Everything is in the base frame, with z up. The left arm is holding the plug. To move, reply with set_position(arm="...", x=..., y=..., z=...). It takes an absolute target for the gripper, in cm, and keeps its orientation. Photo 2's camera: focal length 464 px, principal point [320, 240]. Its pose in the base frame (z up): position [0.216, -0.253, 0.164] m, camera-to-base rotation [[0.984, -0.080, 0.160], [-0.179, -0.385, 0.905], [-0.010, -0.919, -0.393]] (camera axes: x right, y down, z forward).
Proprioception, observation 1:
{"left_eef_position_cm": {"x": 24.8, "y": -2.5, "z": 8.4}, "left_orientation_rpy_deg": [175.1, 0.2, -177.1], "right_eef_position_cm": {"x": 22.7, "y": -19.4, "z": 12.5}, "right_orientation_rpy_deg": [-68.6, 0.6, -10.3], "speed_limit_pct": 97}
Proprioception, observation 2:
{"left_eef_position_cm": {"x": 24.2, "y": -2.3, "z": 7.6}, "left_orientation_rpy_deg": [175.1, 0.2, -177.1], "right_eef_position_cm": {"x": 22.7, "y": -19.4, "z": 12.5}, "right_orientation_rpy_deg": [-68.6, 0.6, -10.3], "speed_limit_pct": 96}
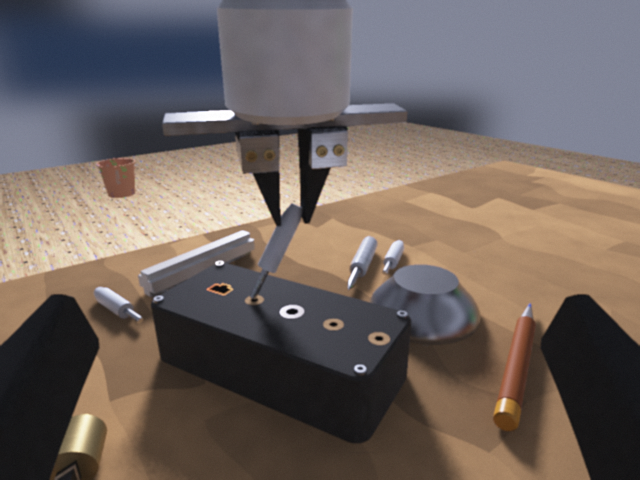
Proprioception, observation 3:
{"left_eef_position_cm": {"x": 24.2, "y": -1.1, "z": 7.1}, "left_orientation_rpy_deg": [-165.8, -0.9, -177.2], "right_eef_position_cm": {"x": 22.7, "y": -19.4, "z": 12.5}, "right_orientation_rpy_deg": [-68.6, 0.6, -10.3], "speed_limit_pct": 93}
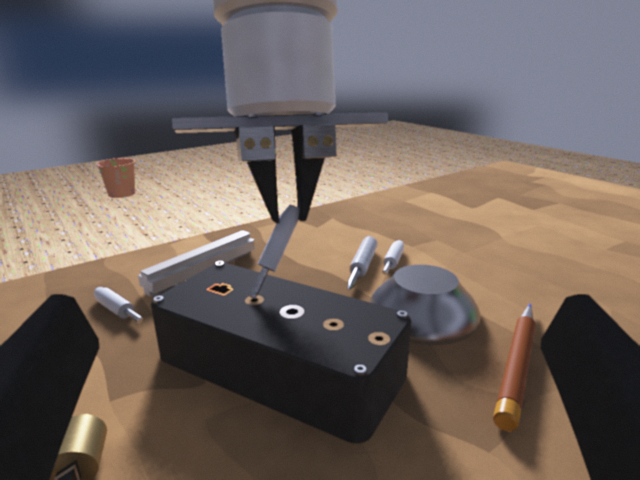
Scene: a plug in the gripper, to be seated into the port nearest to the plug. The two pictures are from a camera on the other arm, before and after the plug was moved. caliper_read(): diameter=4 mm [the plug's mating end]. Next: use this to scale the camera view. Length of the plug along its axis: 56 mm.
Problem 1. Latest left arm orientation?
[-165.8, -0.9, -177.2]
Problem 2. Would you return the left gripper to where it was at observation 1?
set_position(arm="left", x=24.8, y=-2.5, z=8.4)
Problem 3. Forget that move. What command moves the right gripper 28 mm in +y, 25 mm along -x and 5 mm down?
set_position(arm="right", x=20.2, y=-16.6, z=12.0)
